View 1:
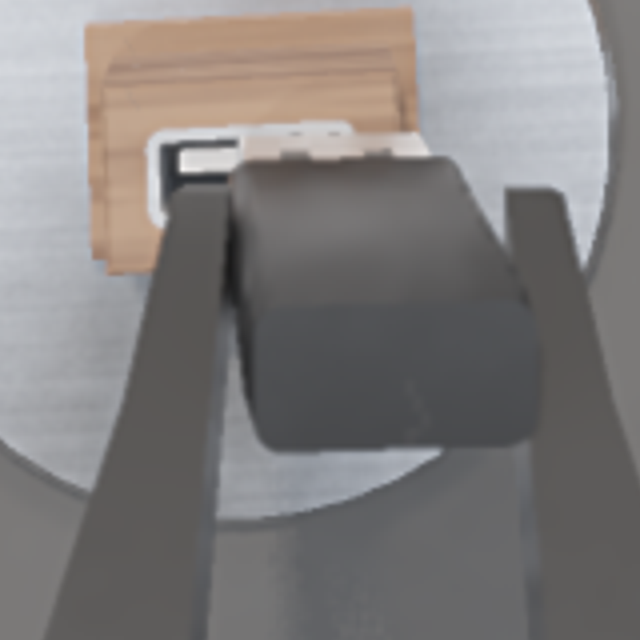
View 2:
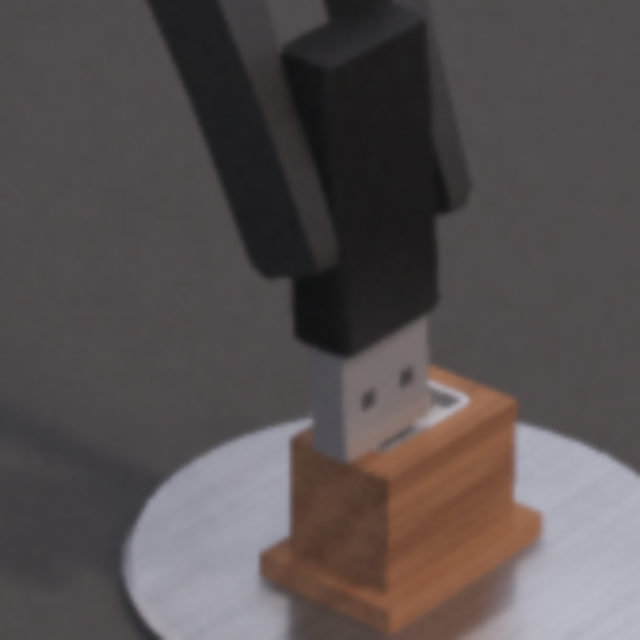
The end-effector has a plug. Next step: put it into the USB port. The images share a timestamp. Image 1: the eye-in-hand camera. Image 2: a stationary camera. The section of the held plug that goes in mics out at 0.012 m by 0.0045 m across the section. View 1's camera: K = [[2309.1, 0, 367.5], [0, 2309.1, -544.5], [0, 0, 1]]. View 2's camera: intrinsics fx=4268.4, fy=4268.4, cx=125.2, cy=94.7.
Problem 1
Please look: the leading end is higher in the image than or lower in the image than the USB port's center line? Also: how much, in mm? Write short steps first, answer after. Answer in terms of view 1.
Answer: Leading end at [329, 168], USB port at [252, 174]
Gap along the axis ≈ 0.5 mm
Pushed straight in, it lands at [329, 166]
Its miss has a component of 6.6 px up in the image
Scale that way ≈ 15.54 px/mm
Offset = 6.6 / 15.54 = 0.4 mm
Answer: Higher, 0.4 mm

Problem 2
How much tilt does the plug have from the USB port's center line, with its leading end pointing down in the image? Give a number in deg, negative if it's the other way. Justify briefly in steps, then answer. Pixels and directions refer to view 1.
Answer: Leading end at [329, 168]
30 mm back along its center line: [372, 301]
If it were straight, that would be at [345, 290]
The difference has a component of 12.2 px down in the image
At about 19.48 px/mm, that's 12.2 / 19.48 = 0.6 mm
Its rear end leans asin(0.6 / 30) = 1° that way, so its leading end points up in the image
Answer: -1

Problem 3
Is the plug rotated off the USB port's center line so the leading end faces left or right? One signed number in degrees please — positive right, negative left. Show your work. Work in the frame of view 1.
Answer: Leading end at [329, 168]
30 mm back along its center line: [372, 301]
If it were straight, that would be at [345, 290]
The difference has a component of 27.1 px right
At about 18.91 px/mm, that's 27.1 / 18.91 = 1.4 mm
Its rear end leans asin(1.4 / 30) = 3° that way, so its leading end points left
Answer: -3

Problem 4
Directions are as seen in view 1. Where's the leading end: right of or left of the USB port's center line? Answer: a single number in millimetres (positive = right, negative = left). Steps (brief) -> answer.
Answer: Leading end at [329, 168], USB port at [252, 174]
Gap along the axis ≈ 0.5 mm
Pushed straight in, it lands at [329, 166]
Its miss has a component of 76.7 px right
Scale that way ≈ 15.18 px/mm
Offset = 76.7 / 15.18 = 5.1 mm
Answer: 5.1
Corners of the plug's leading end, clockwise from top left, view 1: [238, 135], [420, 131], [420, 201], [238, 205]
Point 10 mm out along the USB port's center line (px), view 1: [251, 209]
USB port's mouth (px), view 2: [404, 416]
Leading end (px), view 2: [372, 432]
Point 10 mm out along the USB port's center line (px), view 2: [405, 324]
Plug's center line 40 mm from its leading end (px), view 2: [354, 54]
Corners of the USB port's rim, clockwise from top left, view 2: [343, 432], [424, 383], [463, 399], [382, 449]
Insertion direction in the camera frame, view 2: [0.02, 0.90, 0.43]
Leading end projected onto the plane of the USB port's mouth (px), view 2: [372, 437]

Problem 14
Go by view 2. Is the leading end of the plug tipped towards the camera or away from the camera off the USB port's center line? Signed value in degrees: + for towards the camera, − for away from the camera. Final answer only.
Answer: -1
